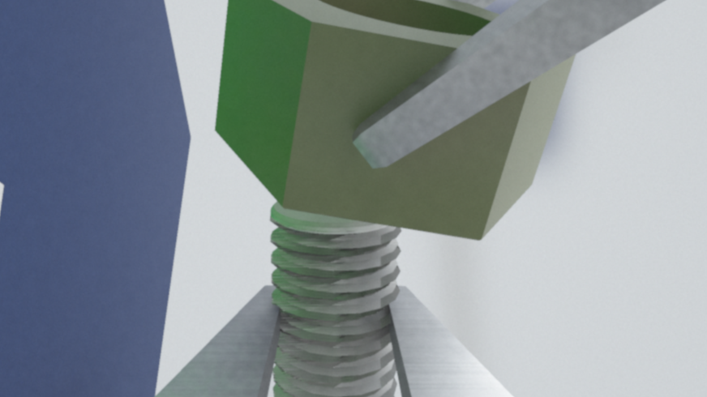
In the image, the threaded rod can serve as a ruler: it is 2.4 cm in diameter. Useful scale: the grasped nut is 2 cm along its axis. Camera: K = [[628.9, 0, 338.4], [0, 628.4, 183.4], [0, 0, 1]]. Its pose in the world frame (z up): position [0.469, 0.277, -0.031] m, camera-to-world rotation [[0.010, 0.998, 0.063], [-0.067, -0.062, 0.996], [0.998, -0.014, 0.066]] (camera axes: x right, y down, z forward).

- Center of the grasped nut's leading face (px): (375, 159)
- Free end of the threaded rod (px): (335, 205)
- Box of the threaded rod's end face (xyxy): [274, 190, 396, 222]
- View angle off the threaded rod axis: 75°
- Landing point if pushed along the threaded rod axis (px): (373, 248)
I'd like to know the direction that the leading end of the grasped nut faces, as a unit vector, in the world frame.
[0.92, 0.36, -0.16]
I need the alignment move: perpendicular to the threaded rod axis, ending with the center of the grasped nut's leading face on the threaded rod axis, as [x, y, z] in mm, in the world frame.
[-4.0, 23.1, -4.0]
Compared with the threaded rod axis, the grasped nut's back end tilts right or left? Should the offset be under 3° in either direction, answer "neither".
Right
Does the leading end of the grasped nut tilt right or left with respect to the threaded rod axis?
Left
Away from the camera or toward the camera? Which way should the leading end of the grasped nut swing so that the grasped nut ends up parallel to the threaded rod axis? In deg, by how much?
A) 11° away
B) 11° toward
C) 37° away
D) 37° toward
B
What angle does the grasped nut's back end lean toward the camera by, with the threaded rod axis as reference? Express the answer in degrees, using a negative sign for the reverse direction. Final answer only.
11
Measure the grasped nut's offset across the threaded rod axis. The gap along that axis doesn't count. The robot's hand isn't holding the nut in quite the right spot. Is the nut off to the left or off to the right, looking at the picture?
It's off to the right.
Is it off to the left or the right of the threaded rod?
right
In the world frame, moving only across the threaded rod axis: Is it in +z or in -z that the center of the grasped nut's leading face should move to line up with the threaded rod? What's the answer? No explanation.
-z
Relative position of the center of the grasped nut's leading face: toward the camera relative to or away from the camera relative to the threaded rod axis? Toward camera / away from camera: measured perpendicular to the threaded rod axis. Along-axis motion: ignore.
Toward
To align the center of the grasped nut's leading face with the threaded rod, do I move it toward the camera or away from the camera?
Away
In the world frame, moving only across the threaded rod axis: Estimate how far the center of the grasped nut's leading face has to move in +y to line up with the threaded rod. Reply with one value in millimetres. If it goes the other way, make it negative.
23.1
